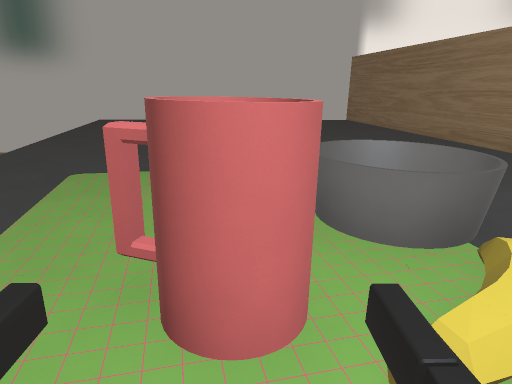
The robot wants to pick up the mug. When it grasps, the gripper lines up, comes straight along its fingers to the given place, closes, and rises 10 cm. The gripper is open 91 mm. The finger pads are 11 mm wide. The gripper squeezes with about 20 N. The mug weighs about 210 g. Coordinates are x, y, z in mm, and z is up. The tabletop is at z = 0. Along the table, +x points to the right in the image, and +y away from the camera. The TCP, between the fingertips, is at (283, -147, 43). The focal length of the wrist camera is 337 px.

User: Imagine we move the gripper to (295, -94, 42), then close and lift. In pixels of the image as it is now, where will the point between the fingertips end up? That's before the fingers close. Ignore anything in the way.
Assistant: (252, 233)

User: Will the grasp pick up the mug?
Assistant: Yes

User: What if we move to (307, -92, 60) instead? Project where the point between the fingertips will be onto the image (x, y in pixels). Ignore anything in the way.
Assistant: (282, 191)
